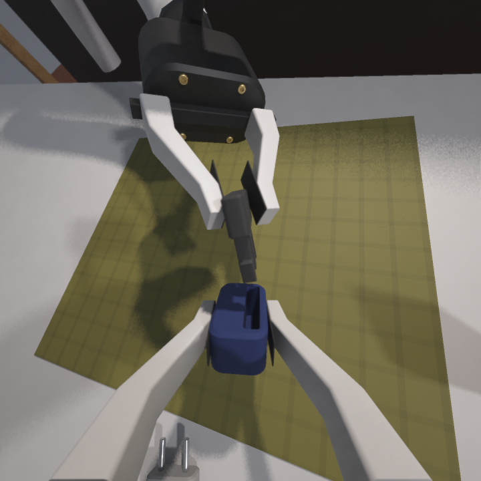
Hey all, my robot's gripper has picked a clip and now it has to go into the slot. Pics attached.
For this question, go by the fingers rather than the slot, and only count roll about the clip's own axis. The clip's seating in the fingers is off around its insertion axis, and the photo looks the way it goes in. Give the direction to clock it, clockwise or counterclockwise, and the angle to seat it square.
counterclockwise, 26°

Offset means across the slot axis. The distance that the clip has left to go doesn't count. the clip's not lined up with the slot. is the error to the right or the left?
to the left

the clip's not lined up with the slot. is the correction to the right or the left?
to the right

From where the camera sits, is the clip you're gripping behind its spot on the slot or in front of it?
Behind

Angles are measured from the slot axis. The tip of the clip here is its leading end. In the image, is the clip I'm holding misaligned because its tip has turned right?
Yes

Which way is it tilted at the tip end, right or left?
right

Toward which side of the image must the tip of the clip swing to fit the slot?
Left

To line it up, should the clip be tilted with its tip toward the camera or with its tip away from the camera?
Tilt it 2° with its tip away from the camera.

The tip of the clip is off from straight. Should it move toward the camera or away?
away

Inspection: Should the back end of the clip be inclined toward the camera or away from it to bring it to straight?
The back end should be inclined 2° toward the camera.
